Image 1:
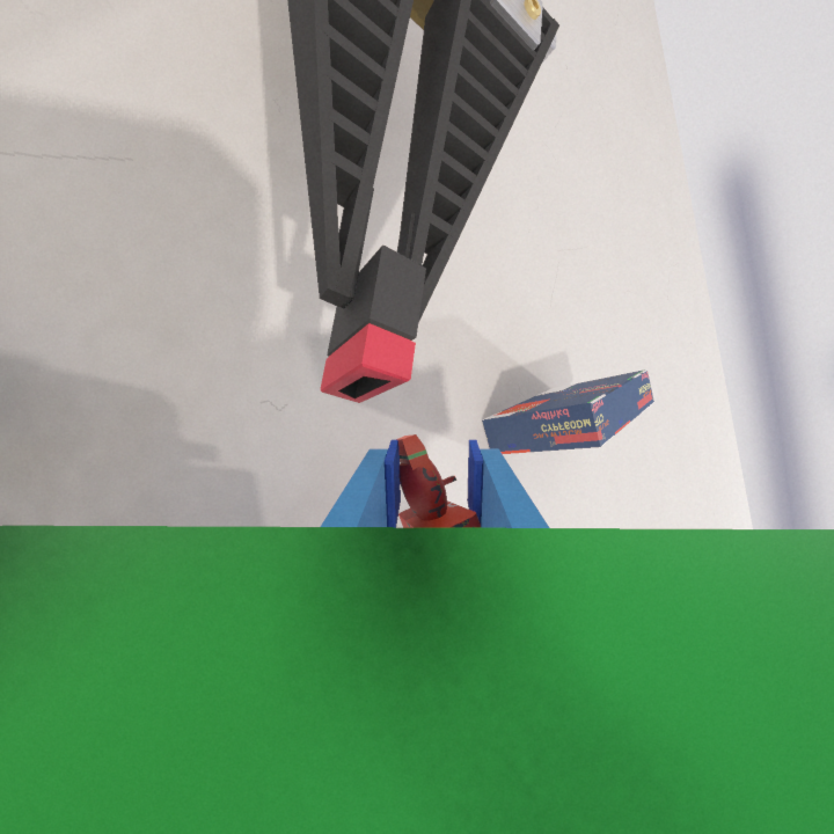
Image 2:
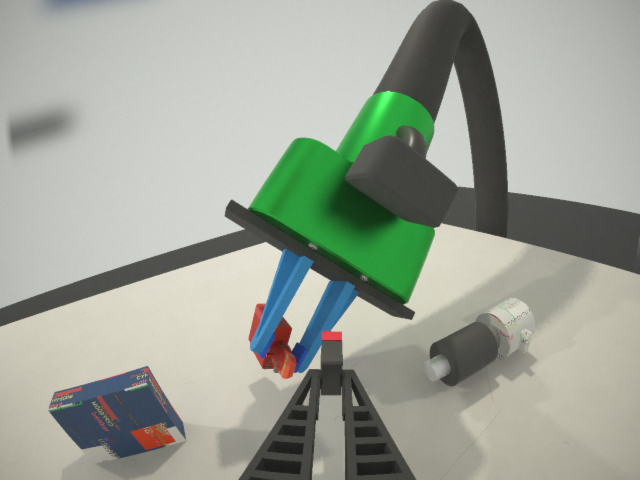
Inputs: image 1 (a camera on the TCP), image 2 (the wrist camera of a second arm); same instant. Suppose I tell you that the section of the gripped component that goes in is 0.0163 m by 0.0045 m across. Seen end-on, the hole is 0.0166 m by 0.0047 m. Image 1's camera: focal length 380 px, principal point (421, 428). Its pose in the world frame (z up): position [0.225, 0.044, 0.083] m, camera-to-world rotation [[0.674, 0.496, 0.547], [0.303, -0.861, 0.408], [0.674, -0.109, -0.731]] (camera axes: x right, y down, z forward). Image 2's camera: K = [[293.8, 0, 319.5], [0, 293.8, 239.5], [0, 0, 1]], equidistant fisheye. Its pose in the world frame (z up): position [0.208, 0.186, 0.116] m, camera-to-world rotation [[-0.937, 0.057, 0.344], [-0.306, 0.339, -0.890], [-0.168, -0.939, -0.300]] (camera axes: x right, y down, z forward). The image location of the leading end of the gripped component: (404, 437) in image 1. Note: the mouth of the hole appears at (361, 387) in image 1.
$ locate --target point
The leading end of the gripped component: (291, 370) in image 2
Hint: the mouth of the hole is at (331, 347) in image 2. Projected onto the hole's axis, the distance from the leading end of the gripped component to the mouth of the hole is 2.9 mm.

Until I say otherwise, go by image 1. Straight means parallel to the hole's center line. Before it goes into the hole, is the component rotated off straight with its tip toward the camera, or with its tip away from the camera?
It's rotated with its tip toward the camera.

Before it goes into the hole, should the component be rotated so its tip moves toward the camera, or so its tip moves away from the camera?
It should be rotated so its tip moves away from the camera.

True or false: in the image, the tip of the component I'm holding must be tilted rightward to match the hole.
True

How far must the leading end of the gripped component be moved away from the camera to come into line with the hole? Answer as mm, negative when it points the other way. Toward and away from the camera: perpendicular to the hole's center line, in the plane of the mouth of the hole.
-27

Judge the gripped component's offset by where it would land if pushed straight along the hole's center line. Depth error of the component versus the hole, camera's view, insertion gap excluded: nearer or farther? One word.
farther

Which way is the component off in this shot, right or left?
It's off to the right.

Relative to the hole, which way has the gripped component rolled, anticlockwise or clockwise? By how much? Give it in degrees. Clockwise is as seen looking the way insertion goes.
anticlockwise, 19°

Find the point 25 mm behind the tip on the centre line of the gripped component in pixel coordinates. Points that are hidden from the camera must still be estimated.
(436, 525)

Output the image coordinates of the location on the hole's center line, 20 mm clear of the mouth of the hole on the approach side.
(343, 491)

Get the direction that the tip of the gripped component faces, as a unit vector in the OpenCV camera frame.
[-0.34, -0.94, -0.05]

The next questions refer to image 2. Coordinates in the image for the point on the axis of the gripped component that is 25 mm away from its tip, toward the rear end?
(274, 345)

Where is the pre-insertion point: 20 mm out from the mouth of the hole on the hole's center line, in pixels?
(332, 326)

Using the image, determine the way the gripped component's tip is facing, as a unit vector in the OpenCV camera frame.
[0.49, 0.28, -0.83]

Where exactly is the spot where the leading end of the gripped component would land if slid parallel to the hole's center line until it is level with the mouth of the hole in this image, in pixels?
(291, 374)

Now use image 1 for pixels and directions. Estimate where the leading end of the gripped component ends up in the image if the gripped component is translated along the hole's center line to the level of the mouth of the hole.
(405, 426)

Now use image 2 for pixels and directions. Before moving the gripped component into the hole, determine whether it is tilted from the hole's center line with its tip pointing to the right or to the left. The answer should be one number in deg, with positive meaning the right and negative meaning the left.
32

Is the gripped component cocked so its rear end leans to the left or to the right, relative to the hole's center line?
left

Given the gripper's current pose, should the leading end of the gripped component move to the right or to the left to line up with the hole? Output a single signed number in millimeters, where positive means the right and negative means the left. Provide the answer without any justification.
20
